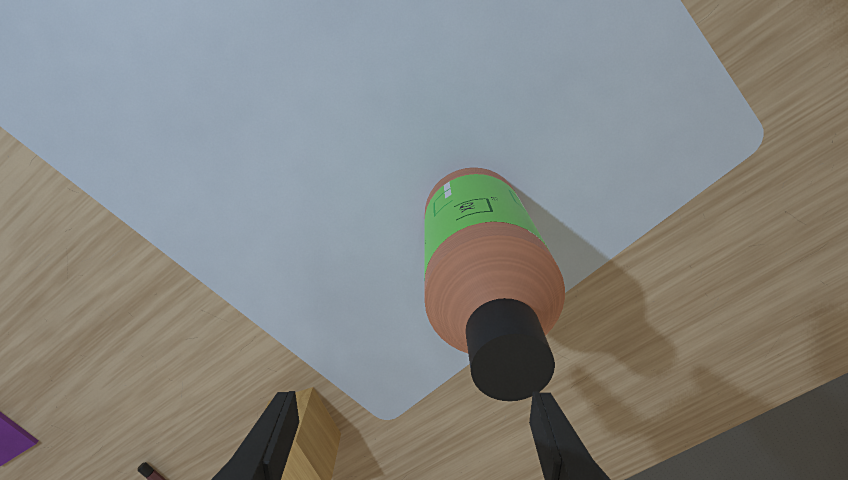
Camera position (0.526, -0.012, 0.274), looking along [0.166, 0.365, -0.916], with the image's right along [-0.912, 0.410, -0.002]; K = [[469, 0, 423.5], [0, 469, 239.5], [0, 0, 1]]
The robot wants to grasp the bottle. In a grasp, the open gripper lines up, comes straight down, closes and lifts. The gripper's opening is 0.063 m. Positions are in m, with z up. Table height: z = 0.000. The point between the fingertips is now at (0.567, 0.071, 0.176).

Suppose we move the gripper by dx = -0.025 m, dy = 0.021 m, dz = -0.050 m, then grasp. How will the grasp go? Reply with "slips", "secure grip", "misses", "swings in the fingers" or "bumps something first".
secure grip

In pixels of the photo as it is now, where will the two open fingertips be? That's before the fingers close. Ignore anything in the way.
(416, 328) and (583, 328)

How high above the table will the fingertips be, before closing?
0.126 m

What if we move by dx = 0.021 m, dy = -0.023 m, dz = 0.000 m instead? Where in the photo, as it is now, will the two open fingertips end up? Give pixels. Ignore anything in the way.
(184, 370) and (426, 370)

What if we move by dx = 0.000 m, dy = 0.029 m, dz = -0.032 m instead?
(362, 398) and (538, 398)

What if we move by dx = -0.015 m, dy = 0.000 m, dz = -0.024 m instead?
(359, 335) and (562, 335)

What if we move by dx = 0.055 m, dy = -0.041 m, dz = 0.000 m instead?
(31, 361) and (274, 362)

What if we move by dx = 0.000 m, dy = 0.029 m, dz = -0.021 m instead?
(358, 421) and (546, 421)

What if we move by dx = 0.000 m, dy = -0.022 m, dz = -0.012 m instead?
(267, 317) and (495, 317)

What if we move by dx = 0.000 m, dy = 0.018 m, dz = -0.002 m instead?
(331, 443) and (549, 443)
